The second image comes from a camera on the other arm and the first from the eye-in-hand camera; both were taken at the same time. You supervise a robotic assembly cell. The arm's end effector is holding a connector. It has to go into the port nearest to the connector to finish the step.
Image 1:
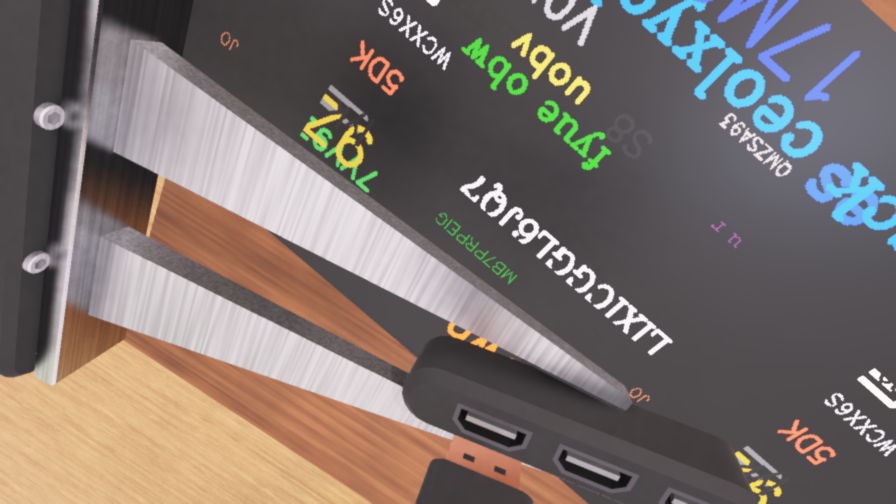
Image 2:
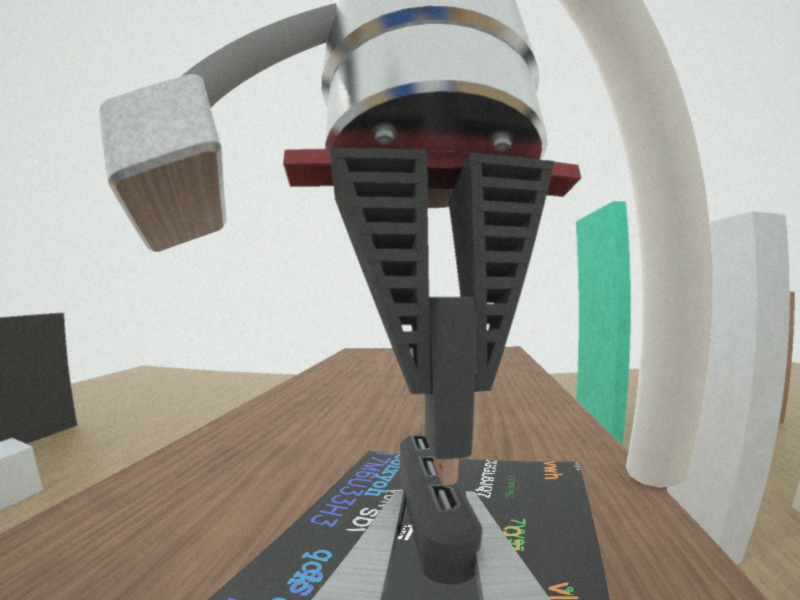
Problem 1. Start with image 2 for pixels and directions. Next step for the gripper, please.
It's lined up and straight, so slide it straight in.
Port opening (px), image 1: (490, 429)
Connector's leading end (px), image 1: (484, 455)
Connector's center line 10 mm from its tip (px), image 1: (475, 497)
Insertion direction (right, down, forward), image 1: [0.24, -0.33, 0.91]
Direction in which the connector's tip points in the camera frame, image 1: [0.24, -0.33, 0.91]
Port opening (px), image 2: (444, 496)
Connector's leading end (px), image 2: (445, 474)
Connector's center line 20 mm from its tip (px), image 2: (447, 408)
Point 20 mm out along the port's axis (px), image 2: (447, 433)
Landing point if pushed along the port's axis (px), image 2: (444, 496)
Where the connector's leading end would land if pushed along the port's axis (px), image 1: (490, 429)
